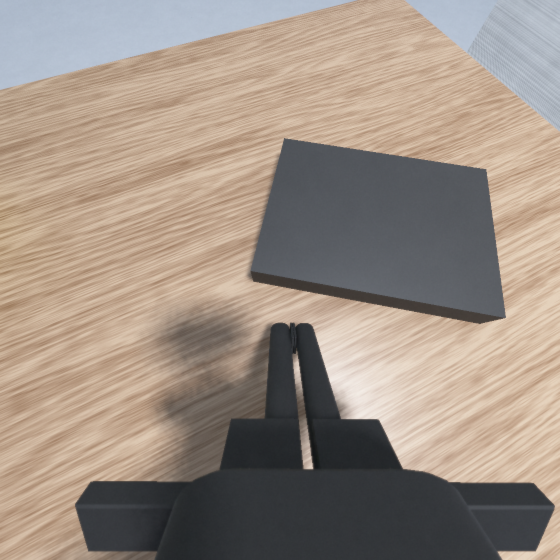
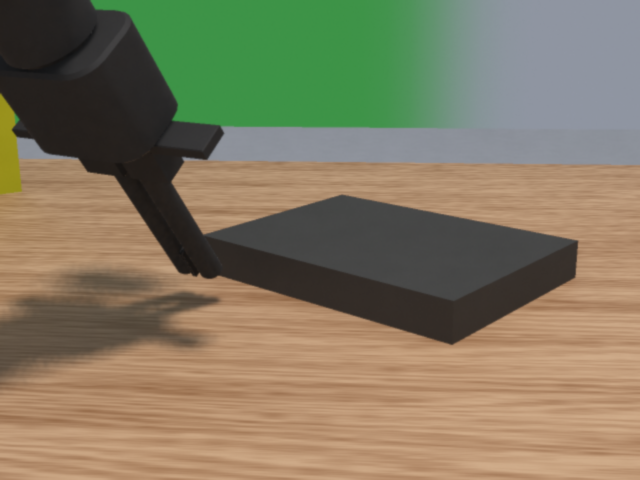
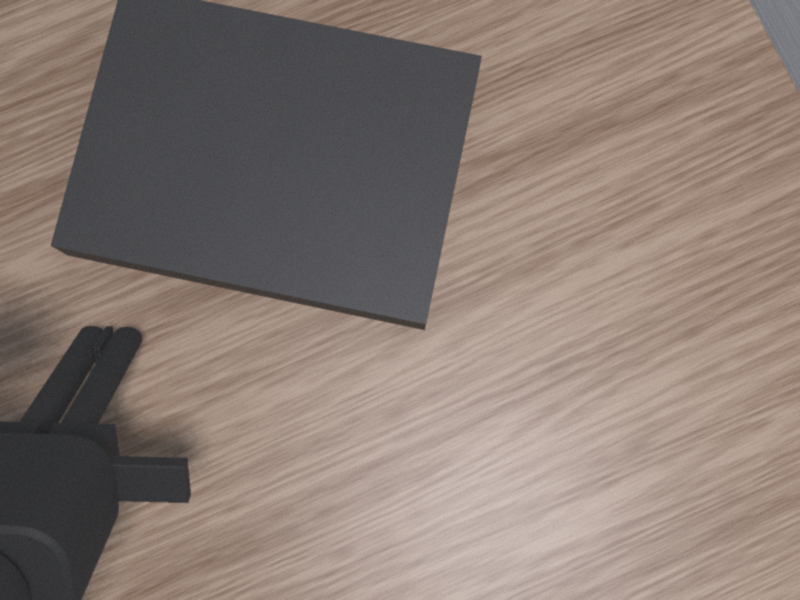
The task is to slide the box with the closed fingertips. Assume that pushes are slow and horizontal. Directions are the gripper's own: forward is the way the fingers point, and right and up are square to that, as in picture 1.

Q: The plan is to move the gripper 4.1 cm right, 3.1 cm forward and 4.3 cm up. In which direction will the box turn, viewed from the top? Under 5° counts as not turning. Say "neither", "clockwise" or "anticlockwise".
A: neither
